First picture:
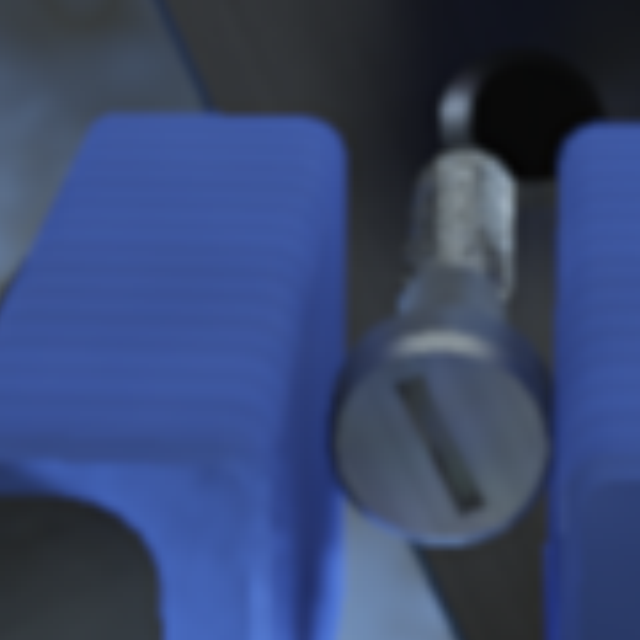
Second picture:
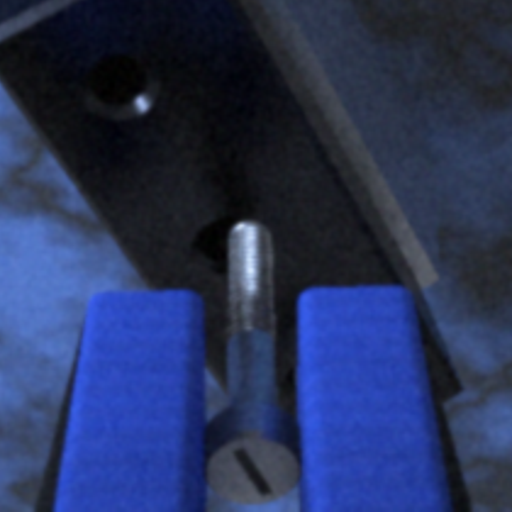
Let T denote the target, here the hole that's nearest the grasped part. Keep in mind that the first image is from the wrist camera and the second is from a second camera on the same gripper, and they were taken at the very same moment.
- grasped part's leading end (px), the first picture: (463, 196)
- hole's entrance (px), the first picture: (524, 129)
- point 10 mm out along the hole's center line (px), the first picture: (473, 210)
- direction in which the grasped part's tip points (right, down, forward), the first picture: [0.05, -0.41, 0.91]
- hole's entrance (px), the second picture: (225, 245)
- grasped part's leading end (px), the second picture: (250, 237)
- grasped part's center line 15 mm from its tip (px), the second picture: (251, 373)
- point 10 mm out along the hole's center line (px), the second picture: (244, 329)
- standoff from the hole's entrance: 2 mm
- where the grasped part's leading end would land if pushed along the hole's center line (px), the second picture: (246, 222)
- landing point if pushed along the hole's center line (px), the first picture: (474, 181)

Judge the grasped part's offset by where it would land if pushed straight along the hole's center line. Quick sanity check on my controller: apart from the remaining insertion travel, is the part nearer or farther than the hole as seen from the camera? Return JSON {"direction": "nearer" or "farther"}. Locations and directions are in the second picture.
{"direction": "nearer"}

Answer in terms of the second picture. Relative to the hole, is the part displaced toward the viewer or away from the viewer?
Toward the viewer

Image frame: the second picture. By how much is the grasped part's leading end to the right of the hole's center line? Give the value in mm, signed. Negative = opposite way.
2

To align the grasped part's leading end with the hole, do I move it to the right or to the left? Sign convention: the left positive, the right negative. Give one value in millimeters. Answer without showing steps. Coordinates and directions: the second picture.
2

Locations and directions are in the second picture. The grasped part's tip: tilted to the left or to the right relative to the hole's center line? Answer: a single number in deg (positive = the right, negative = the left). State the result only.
10

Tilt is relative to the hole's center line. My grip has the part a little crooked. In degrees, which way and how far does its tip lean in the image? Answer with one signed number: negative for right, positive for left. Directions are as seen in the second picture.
-10°

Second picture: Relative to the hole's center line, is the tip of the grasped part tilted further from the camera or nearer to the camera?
further

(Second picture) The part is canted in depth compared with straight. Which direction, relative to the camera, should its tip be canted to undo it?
Toward the camera

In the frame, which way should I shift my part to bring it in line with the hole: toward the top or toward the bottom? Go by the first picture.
top

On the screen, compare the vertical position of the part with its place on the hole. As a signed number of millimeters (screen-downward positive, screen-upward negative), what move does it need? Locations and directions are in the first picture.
-2 mm
